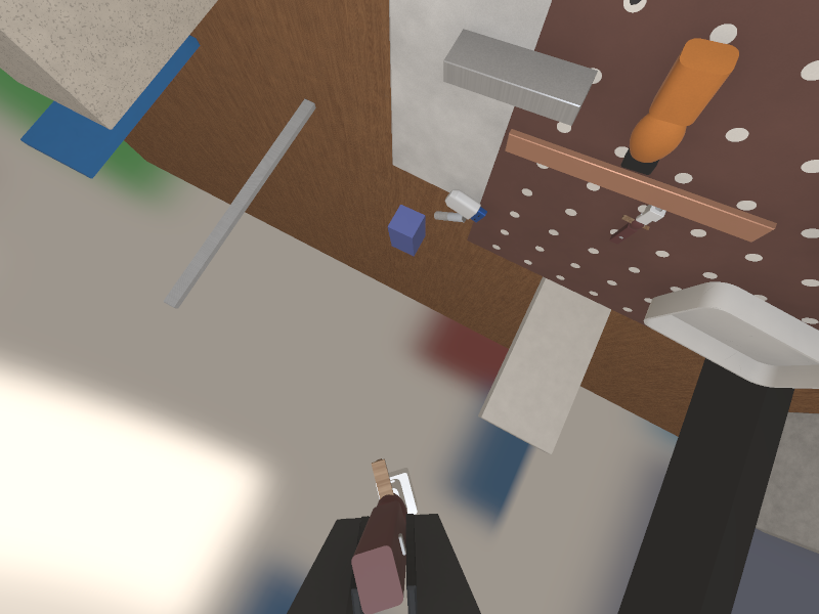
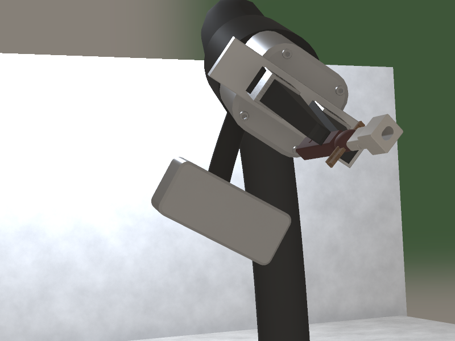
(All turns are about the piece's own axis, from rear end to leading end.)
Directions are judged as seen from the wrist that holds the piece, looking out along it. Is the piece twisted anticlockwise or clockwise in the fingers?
Anticlockwise

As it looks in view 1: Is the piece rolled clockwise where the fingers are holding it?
No
